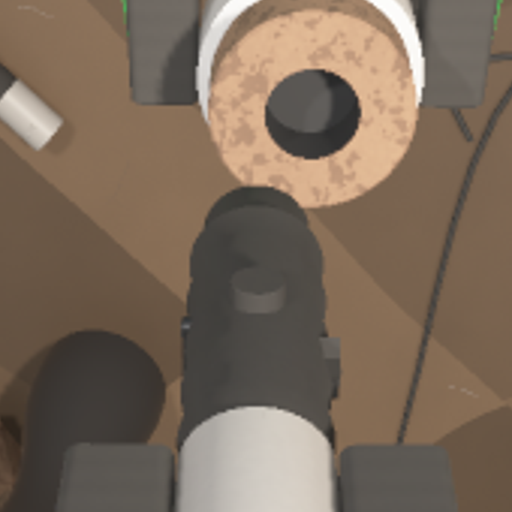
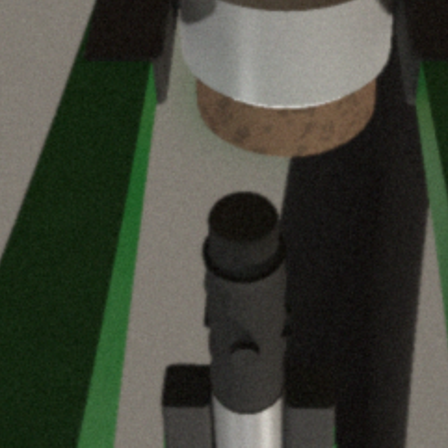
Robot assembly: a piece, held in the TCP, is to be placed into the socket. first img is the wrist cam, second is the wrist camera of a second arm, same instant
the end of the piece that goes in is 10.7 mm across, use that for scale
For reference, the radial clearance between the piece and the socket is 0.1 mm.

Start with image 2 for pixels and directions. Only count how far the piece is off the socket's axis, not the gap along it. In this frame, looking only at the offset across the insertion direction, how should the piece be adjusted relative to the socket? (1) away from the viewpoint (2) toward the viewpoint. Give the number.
2
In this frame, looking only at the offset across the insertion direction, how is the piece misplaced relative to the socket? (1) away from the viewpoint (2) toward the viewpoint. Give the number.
1
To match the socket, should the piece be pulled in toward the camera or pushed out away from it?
Pulled in
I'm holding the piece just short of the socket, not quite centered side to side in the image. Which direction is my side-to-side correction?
Rightward.
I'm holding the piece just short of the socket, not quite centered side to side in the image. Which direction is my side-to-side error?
Leftward.
